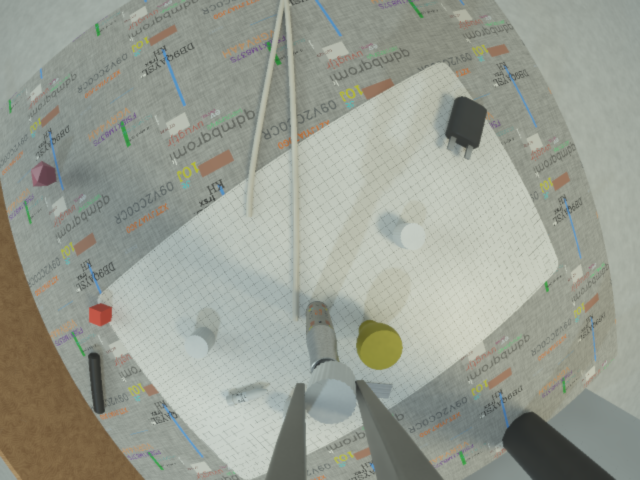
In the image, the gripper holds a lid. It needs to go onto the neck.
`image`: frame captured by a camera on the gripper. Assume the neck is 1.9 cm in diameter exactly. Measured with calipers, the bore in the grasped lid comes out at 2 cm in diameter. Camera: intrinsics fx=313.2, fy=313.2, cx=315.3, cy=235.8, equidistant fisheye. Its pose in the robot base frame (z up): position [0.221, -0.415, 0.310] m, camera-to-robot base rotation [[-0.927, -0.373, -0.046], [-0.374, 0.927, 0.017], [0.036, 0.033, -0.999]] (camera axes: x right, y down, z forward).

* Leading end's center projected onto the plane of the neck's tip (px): (330, 371)
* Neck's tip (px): (326, 371)

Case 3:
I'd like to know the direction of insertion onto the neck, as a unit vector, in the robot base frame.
[0.00, 0.00, -1.00]
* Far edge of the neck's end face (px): (328, 384)

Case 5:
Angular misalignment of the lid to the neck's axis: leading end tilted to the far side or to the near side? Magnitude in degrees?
Far side, 7 degrees

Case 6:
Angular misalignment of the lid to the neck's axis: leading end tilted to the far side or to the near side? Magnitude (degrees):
Far side, 7 degrees
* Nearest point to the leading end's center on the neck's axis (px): (327, 381)
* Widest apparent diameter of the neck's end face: 31 px
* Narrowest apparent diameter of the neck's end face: 27 px

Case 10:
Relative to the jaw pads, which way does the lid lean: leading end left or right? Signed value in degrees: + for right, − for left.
8

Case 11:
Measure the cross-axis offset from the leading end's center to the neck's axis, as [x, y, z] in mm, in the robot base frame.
[2.5, 1.2, 0.0]
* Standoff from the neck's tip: 13.4 mm

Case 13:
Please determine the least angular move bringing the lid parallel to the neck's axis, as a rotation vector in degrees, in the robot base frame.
[-3, -10, 0]
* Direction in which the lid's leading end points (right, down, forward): [0.10, 0.07, 0.99]

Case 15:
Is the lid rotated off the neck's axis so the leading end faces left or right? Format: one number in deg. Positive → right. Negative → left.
7

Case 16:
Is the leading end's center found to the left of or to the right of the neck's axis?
Right

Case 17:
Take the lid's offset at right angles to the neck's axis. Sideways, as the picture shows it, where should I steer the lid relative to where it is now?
Further left
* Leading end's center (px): (332, 381)
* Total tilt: 10 degrees
